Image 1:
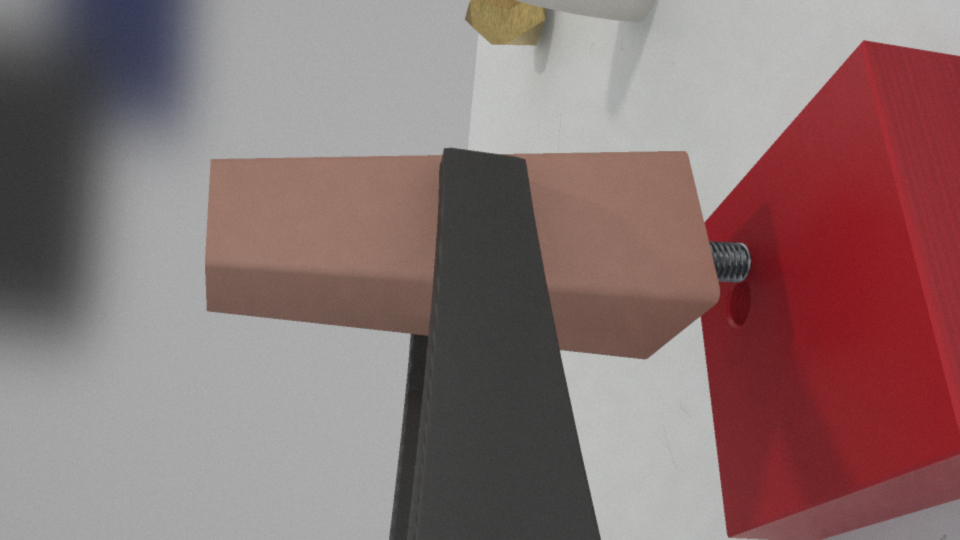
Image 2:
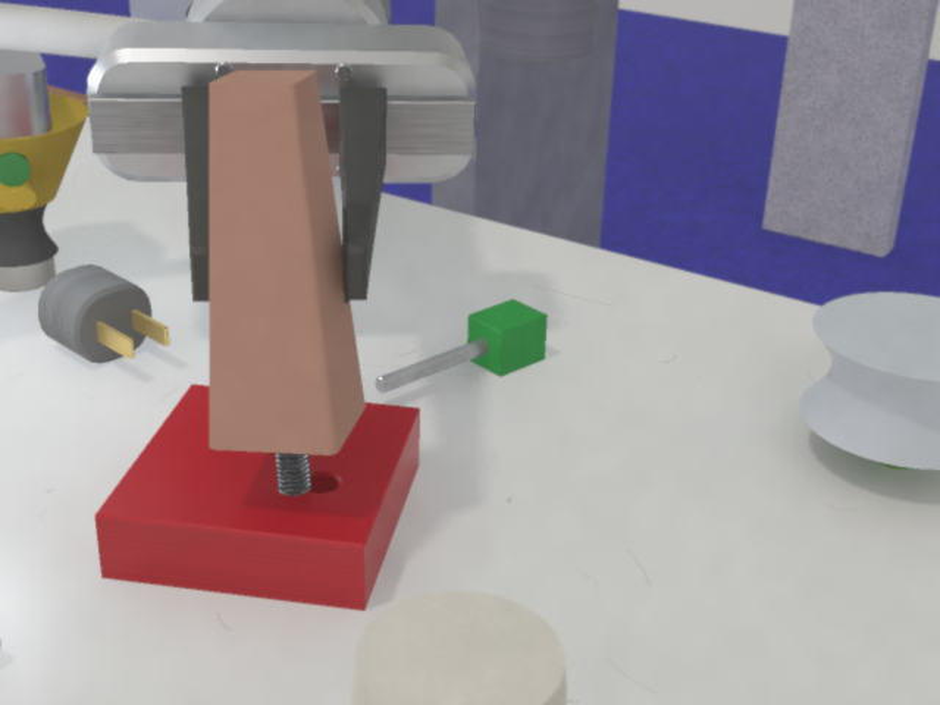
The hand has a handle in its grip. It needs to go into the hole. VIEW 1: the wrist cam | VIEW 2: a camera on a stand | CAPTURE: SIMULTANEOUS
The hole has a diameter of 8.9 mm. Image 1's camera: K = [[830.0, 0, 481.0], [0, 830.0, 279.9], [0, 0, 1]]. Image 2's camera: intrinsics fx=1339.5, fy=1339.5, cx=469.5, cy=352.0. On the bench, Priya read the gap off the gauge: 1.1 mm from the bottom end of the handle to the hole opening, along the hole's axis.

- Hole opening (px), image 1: [737, 302]
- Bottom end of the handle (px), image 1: [740, 262]
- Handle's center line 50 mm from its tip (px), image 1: [495, 250]
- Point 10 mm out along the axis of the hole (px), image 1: [690, 297]
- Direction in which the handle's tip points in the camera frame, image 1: [0.96, 0.04, 0.28]
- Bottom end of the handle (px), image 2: [294, 489]
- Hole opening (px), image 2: [321, 482]
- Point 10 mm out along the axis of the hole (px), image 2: [320, 446]
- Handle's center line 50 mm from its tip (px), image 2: [279, 291]
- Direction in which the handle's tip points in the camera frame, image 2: [0.02, 0.94, 0.35]
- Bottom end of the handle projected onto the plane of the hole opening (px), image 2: [294, 493]
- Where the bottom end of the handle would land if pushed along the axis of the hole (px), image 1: [745, 263]
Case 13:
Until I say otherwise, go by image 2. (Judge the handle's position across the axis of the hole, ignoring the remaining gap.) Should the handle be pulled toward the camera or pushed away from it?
pushed
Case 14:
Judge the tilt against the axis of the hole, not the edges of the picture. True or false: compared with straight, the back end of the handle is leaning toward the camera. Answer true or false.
false
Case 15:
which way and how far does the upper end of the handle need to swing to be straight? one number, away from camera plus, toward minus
-7°
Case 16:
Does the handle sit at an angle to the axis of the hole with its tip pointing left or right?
Right
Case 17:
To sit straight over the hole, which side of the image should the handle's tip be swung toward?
Left
